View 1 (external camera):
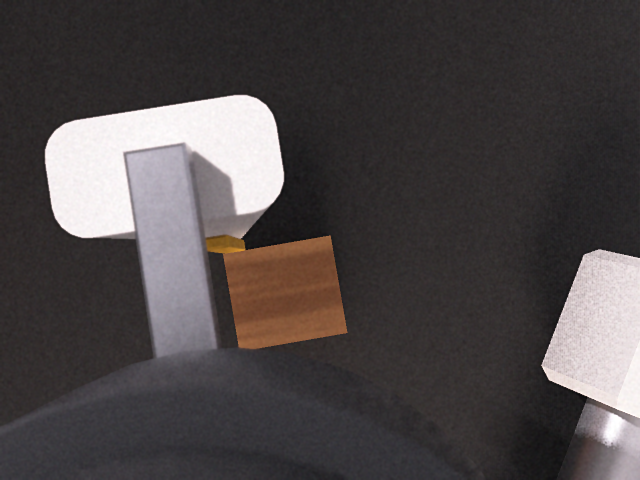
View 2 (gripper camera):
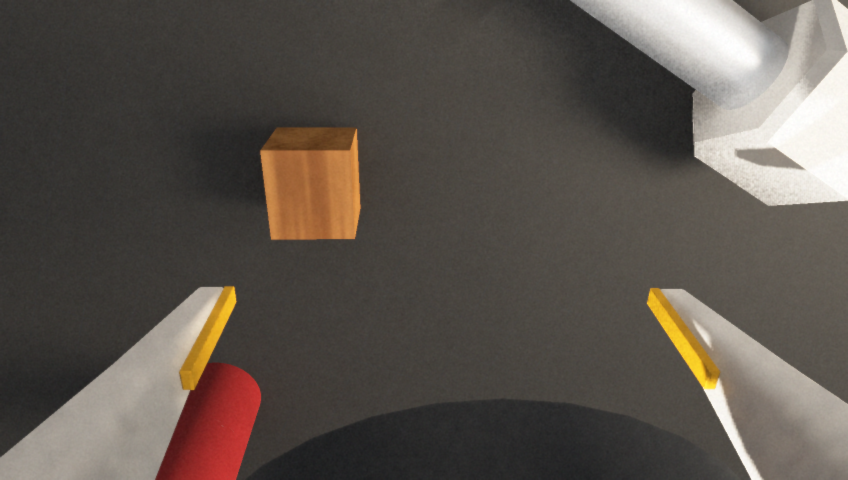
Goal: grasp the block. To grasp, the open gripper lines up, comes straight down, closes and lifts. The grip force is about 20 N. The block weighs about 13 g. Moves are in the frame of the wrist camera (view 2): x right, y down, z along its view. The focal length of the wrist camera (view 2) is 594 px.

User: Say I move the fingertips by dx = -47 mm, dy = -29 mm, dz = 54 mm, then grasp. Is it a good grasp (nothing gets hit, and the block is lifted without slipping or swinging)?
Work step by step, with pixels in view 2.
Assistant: Open fingertips: (149, 194) and (456, 197)
Their height above the table: 11 mm
Way in: clear.
The fingers overlap it by 15 mm from their tips.
Width at the pads: 27 mm
Once gripped, the pads press on it head-on.
Weight: about 13 g
Center of mass: (314, 181), 6 mm horizontally from the middle of where it's gripped
The pads can hold that.
Answer: Yes
